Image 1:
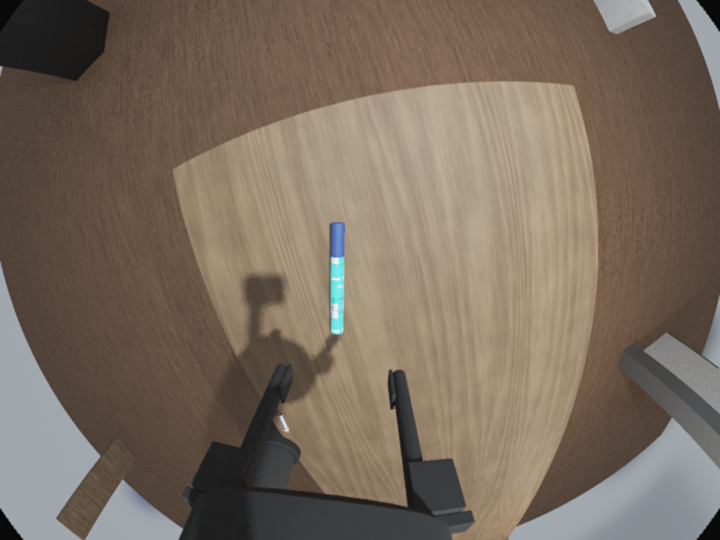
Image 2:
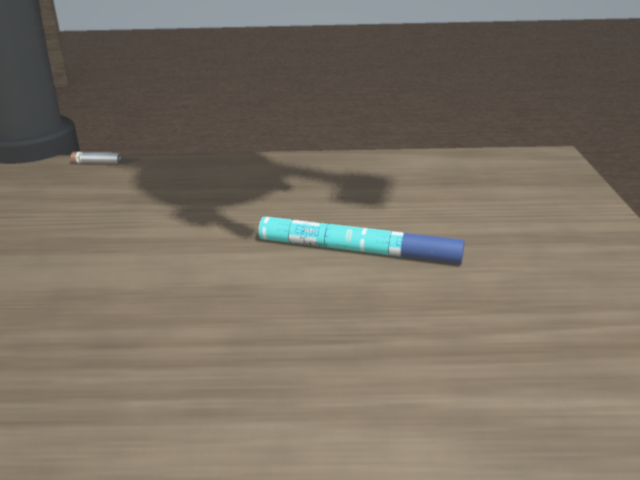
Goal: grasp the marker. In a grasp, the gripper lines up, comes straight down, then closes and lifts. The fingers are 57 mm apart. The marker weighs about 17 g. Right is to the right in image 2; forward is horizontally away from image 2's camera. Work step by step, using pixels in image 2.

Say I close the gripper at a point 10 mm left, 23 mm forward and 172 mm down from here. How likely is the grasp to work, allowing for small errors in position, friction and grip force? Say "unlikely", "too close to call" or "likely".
Open fingertips: (328, 241) and (349, 204)
Their height above the table: 19 mm
Way in: clear.
Between the pads: nothing. They close 3 mm short of it.
Answer: unlikely
